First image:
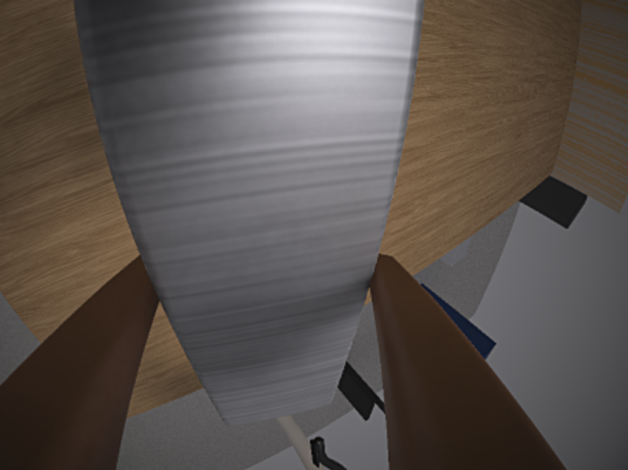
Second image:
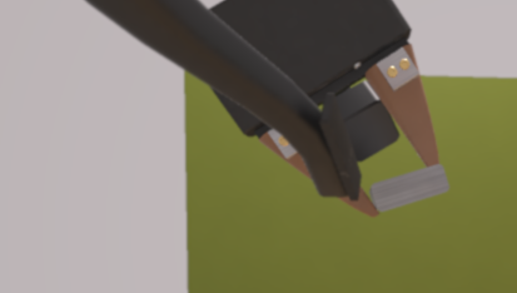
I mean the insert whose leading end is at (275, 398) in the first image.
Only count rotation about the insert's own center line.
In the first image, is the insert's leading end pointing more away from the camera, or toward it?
Away
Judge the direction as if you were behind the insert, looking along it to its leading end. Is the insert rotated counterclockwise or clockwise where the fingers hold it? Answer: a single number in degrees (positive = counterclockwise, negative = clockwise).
17
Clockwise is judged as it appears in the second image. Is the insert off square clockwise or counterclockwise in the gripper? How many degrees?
Clockwise, 17°
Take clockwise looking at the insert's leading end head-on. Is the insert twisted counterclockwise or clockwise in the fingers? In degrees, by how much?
Clockwise, 17°
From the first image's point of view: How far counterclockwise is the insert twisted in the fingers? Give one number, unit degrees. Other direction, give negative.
17
